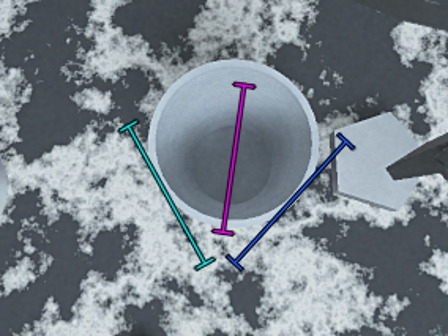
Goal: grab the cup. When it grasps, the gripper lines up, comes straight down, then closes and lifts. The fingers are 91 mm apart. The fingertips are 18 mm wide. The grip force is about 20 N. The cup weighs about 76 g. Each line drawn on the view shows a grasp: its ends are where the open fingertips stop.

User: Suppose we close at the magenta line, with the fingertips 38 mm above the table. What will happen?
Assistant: It's held firmly, and lifts cleanly.
